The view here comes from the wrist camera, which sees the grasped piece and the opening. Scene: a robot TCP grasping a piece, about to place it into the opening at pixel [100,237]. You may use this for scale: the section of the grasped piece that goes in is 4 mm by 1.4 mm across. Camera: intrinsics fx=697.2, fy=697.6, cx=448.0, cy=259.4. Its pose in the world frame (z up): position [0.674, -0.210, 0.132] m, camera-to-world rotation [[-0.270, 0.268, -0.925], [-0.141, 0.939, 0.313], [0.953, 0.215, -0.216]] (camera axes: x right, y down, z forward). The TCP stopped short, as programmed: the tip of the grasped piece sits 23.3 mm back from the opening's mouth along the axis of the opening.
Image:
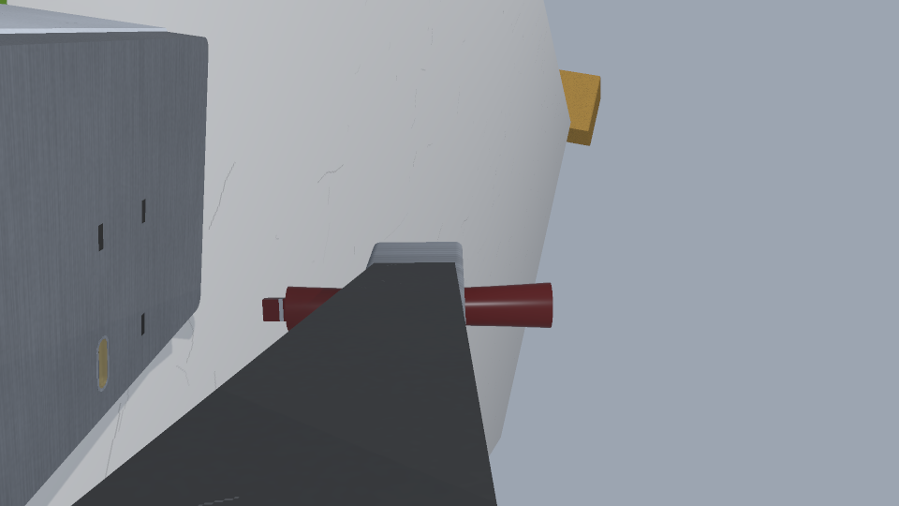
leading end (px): (263, 309)
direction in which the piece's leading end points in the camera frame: [-1.00, 0.02, 0.00]
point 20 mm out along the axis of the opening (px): (229, 254)
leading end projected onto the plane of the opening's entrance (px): (131, 292)

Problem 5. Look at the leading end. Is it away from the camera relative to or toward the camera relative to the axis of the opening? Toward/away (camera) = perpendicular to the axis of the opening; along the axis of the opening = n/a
away

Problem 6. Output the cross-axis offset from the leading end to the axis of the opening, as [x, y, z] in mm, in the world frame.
[10.7, -13.7, 3.1]

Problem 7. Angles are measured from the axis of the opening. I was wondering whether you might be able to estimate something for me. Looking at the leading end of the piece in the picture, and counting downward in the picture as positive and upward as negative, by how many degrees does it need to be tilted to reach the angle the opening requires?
-8.3°

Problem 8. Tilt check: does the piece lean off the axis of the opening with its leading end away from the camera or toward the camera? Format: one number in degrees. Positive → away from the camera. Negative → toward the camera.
+3.3

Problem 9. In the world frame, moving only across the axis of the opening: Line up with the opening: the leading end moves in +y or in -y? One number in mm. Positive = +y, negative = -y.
-13.7

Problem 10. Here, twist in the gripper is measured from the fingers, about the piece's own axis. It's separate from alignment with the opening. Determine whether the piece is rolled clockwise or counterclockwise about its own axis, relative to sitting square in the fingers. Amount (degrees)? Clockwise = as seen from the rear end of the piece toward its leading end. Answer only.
clockwise, 9.4°

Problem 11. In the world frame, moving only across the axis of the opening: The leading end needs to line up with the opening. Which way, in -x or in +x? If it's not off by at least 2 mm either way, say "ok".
+x

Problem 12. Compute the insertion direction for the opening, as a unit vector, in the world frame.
[0.28, 0.00, -0.96]

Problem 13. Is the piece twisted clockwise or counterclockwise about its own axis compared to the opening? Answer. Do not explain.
clockwise

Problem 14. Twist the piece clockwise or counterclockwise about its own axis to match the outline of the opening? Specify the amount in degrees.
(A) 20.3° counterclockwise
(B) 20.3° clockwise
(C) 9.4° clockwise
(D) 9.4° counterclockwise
D

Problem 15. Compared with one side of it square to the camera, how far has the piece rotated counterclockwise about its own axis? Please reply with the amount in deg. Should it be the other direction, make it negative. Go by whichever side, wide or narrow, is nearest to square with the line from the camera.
+12.9
